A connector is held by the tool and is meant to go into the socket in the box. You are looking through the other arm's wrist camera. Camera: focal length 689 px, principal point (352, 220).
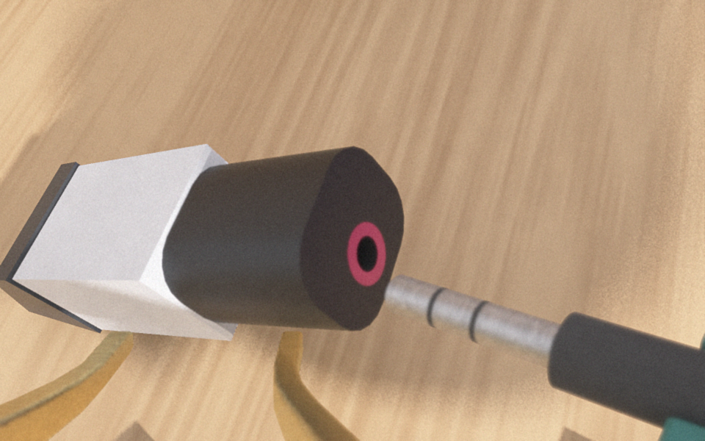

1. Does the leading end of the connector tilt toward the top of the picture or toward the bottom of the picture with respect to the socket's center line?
up
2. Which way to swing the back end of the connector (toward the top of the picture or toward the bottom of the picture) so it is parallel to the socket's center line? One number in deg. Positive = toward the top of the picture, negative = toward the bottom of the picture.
14.2
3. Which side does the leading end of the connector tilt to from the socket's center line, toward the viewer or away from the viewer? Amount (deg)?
away, 1.9°
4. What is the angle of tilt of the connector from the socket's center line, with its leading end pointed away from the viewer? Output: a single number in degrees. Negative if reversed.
1.9
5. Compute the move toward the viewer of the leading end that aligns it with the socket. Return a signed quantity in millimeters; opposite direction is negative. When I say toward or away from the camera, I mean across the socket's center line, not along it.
-9
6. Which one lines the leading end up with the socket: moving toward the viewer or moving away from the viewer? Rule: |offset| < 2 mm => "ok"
away
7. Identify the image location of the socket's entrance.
(367, 253)
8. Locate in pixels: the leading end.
(392, 291)
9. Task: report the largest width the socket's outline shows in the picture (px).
36 px
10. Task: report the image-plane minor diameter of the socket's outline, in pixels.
22 px
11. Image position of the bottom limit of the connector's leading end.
(390, 305)
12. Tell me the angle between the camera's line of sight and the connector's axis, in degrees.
55.7°
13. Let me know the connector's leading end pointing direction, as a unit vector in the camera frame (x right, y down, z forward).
[-0.75, -0.20, 0.63]
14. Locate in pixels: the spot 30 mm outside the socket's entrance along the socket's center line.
(519, 250)
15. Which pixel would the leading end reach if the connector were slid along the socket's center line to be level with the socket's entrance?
(337, 290)
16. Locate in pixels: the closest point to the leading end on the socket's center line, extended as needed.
(420, 252)
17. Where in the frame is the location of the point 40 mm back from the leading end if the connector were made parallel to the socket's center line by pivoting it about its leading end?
(650, 297)
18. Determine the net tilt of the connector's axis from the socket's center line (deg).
14.3°
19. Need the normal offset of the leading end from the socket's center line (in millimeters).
11 mm
